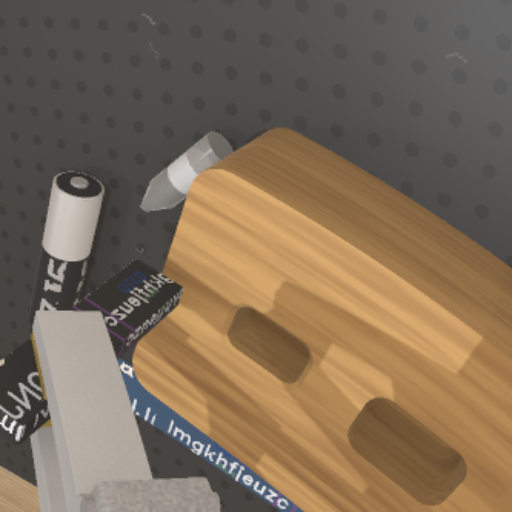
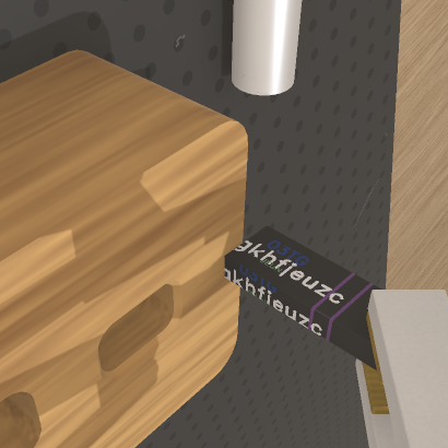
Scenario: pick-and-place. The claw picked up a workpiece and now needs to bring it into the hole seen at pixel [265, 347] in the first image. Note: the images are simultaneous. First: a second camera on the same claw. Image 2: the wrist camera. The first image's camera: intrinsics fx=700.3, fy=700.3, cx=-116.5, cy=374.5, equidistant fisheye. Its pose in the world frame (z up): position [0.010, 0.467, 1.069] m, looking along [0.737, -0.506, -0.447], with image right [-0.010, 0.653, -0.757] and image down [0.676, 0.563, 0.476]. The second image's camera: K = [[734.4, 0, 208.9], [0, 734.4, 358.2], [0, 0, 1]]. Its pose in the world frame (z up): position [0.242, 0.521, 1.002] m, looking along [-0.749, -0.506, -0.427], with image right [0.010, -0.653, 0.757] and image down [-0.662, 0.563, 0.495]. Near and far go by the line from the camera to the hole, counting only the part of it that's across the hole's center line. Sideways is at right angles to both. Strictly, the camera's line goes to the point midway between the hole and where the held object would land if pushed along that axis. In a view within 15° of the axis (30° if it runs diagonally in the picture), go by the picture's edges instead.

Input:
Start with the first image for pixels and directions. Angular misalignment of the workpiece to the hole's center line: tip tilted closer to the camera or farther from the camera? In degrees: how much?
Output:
Farther, 1°
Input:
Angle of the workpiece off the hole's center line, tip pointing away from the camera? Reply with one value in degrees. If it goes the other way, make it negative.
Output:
+1
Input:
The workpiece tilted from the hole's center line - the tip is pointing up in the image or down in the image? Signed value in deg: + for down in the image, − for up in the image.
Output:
-1
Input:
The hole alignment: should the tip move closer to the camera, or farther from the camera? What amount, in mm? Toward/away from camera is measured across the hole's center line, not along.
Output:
Closer, 12.7 mm
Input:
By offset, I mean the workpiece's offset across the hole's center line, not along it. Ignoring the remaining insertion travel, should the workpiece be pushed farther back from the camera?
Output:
No.
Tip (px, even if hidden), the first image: (158, 281)
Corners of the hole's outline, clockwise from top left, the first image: (239, 302), (313, 353), (290, 392), (221, 342)
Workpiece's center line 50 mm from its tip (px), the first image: (49, 369)
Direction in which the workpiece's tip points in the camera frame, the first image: [0.74, -0.49, 0.46]
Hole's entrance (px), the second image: (142, 330)
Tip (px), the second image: (243, 249)
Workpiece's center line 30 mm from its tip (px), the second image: (344, 308)
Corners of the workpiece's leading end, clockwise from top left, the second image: (224, 255), (263, 226), (262, 244), (223, 272)
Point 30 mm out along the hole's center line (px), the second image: (247, 401)
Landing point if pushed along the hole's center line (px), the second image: (242, 249)
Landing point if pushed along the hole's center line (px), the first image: (158, 280)
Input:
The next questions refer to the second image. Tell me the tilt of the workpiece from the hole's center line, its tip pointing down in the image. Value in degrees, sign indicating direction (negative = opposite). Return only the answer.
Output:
-1
